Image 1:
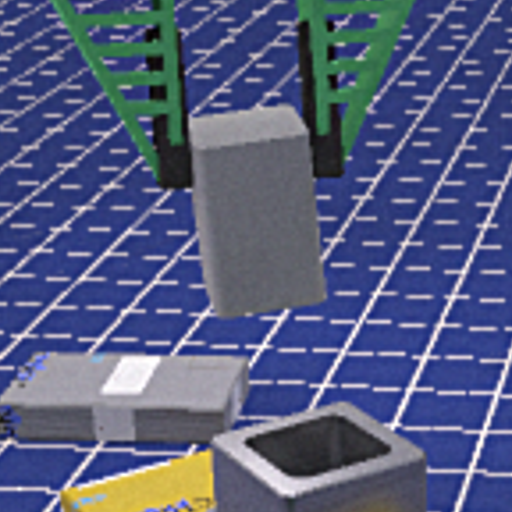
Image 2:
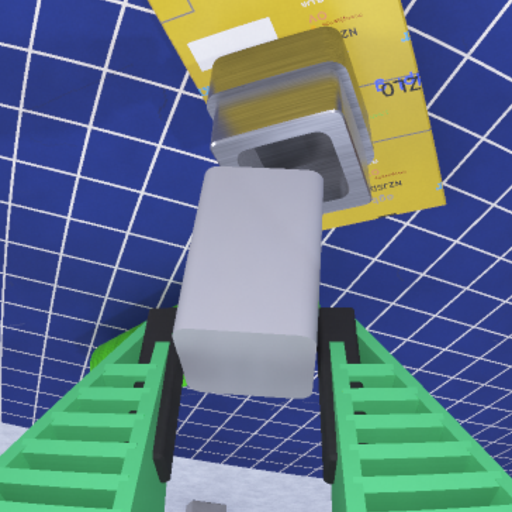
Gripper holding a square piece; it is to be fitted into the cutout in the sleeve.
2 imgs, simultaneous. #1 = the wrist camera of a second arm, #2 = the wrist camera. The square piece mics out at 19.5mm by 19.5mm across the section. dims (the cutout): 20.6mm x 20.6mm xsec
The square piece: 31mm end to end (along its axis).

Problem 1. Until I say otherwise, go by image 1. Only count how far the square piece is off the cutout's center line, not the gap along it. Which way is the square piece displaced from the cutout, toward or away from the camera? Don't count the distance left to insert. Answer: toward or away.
away
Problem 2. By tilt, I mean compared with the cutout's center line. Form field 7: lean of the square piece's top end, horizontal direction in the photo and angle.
Left, 3.8°
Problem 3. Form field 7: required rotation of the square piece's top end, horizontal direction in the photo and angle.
Right, 3.8°
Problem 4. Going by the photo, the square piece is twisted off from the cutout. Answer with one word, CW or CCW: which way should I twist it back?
CCW
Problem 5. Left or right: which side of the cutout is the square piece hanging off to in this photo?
left
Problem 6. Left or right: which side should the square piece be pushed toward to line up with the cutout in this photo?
right
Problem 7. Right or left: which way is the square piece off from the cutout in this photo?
It's off to the left.
